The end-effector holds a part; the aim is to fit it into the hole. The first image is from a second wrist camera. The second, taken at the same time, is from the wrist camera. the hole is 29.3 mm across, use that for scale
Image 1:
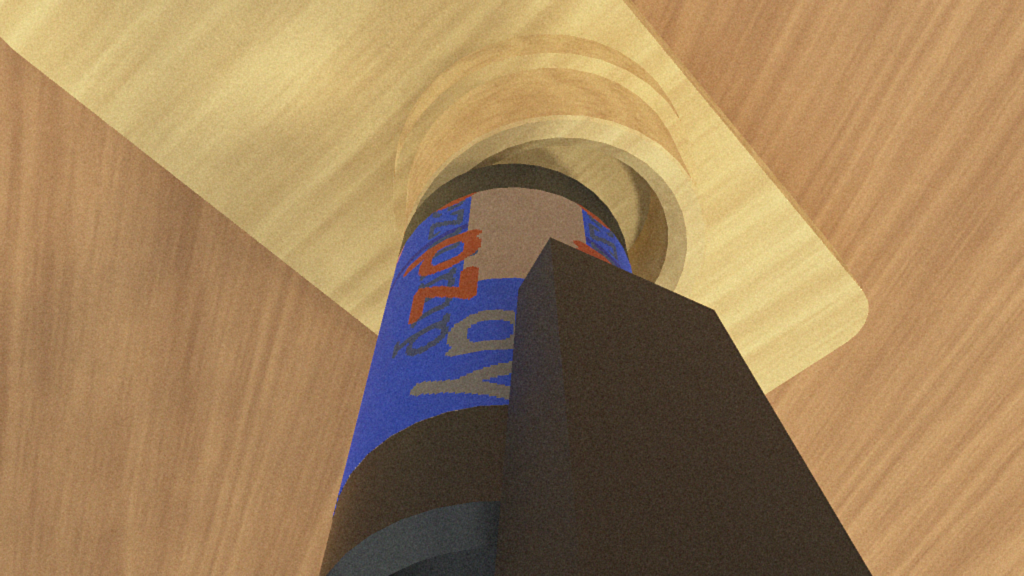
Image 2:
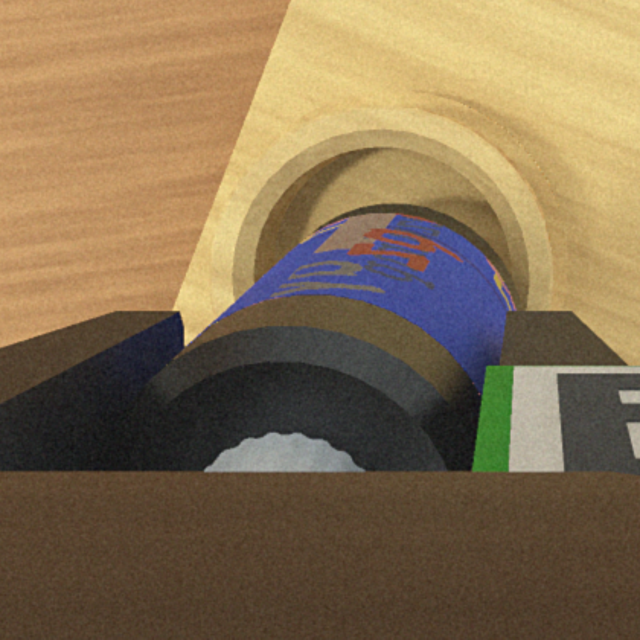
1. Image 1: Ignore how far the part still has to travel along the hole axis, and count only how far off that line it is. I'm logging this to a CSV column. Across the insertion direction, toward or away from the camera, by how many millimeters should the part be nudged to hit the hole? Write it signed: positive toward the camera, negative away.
-1
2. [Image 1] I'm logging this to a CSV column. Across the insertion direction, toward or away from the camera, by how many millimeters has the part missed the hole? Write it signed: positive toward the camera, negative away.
1
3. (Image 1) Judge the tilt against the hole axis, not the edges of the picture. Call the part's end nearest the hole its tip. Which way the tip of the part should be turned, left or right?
It should be turned to the left.
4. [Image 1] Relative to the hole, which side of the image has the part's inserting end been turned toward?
Right
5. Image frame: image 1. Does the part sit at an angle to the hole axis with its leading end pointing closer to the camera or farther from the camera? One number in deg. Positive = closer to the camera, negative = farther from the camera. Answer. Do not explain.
-5
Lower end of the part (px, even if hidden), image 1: [513, 262]
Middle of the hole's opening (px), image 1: [556, 257]
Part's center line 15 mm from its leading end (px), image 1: [512, 326]
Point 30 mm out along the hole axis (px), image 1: [586, 419]
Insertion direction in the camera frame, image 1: [-0.07, -0.56, 0.83]
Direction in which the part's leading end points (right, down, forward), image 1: [0.01, -0.50, 0.87]
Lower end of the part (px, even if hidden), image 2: [398, 325]
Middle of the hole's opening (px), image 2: [380, 278]
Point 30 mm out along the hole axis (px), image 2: [344, 314]
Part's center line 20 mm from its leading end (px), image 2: [371, 374]
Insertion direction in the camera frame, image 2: [0.00, -0.05, 1.00]
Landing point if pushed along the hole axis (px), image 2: [399, 323]
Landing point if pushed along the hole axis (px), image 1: [513, 256]
